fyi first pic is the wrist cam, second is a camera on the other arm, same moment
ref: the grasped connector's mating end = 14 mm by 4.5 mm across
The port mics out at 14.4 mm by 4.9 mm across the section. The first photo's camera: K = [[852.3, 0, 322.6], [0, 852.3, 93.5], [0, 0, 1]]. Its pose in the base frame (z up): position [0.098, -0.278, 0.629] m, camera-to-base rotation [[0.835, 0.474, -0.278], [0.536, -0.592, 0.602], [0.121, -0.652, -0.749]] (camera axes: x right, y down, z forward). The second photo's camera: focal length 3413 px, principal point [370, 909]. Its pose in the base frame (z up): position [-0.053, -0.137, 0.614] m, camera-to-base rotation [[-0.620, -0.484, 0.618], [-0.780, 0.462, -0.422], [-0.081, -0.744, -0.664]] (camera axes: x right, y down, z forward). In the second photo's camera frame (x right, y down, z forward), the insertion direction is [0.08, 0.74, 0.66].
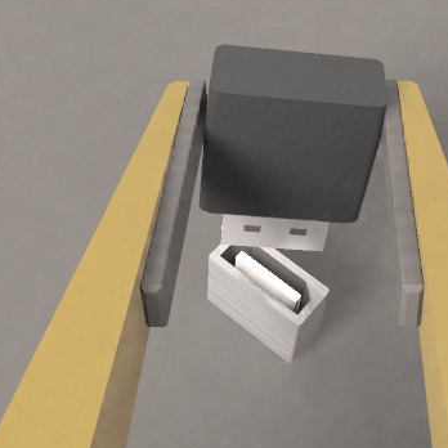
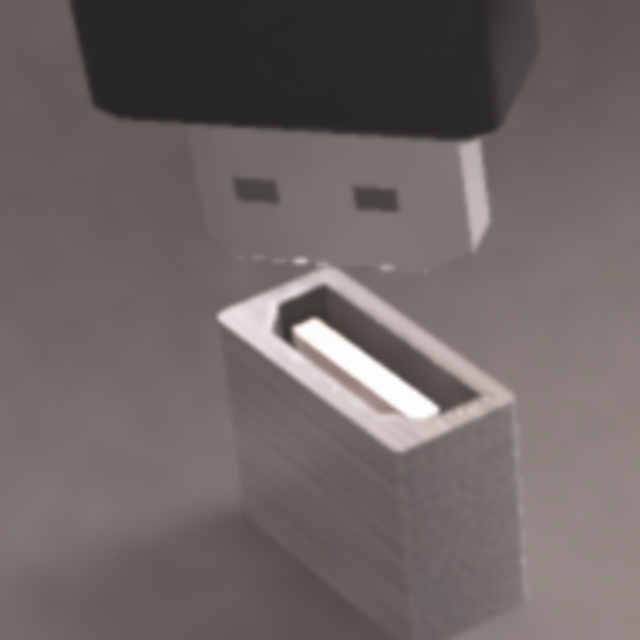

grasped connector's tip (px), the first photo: [272, 235]
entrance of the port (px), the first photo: [268, 273]
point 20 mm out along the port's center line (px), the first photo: [280, 195]
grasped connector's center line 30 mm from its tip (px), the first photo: [299, 79]
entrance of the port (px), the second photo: [363, 355]
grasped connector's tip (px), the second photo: [342, 240]
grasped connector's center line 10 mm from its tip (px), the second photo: [313, 66]
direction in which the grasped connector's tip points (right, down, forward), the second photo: [0.13, 0.69, 0.71]
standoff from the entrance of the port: 7.7 mm
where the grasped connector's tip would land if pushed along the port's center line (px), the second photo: [355, 372]
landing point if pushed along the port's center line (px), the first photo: [268, 263]

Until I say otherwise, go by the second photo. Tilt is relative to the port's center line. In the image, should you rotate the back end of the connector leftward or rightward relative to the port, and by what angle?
Rightward, 3°

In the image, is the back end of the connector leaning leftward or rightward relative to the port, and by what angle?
Leftward, 3°

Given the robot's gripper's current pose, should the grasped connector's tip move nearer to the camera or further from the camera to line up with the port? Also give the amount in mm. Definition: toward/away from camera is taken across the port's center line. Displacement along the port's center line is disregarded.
further, 1.5 mm

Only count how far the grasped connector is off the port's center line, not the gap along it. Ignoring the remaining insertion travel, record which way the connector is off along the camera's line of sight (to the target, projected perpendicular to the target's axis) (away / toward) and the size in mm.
Toward, 1.5 mm

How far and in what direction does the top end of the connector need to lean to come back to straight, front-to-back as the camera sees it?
4° away from the camera

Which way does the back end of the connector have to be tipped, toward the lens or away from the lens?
Away from the lens

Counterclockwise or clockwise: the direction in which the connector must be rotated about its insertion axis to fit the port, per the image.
clockwise

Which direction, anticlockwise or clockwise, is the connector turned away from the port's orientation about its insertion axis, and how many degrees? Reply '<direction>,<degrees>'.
anticlockwise,37

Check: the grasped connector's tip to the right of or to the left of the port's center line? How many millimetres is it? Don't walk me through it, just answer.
left, 0.5 mm
